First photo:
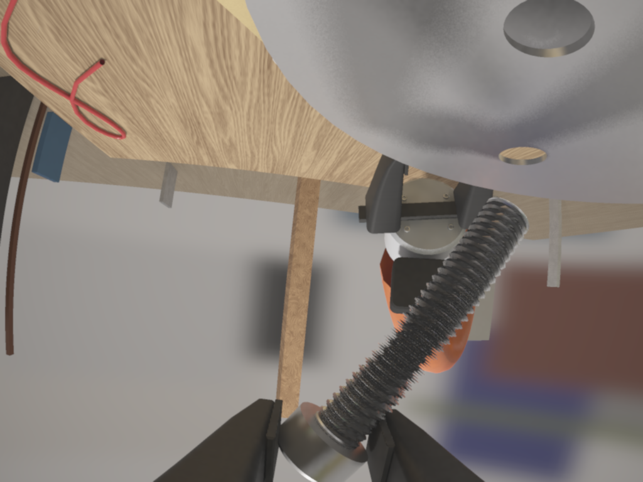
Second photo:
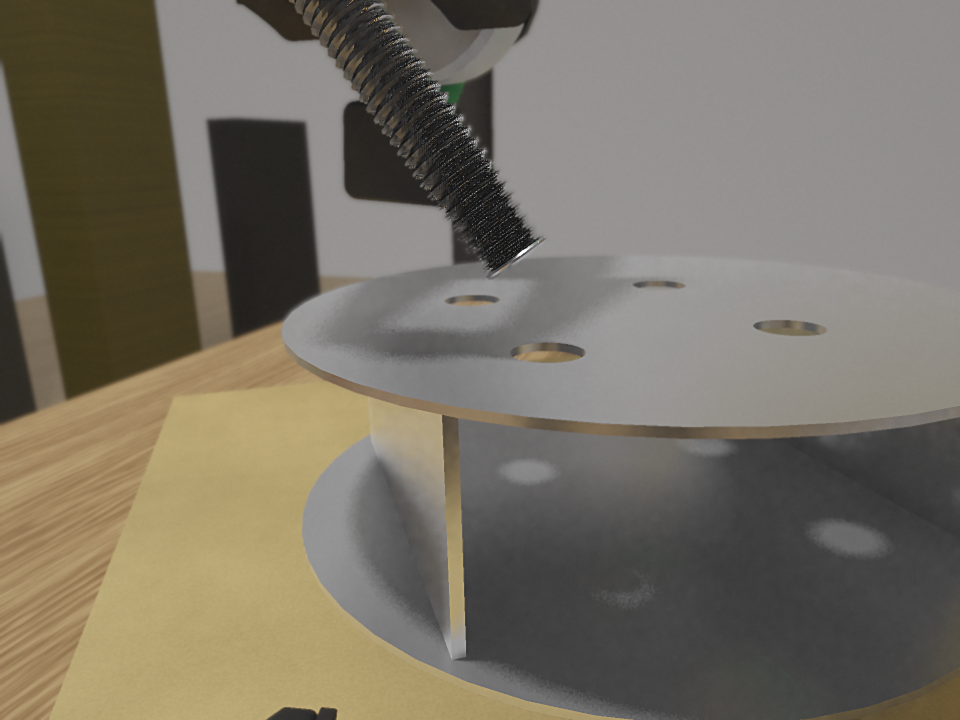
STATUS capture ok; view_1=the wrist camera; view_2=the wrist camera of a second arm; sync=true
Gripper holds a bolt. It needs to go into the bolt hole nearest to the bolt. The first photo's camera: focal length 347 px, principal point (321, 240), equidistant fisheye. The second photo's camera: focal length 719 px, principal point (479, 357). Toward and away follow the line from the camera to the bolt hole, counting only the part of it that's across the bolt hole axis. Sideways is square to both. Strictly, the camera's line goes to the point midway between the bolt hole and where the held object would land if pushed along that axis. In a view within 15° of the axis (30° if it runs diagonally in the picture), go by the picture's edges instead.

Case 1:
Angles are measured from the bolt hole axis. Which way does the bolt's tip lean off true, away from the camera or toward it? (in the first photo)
Away

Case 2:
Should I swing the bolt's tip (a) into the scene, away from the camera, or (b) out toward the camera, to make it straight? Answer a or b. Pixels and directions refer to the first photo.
b

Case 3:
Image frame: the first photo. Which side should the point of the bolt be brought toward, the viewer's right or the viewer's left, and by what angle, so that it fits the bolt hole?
The viewer's left, 28°

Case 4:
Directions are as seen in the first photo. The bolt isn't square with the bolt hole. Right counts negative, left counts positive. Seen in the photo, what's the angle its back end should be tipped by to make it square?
-28°

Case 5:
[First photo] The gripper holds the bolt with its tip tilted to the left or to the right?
The tip is tilted to the right.

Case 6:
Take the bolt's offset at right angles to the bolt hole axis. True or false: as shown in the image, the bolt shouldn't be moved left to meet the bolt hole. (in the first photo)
True

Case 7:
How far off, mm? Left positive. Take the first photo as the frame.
5.2 mm

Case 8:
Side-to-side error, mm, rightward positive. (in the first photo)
-5.2 mm

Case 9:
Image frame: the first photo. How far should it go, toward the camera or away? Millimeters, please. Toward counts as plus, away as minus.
-3.5 mm

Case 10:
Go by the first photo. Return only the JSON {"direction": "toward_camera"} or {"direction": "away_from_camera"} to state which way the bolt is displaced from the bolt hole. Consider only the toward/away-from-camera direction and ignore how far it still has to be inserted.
{"direction": "toward_camera"}
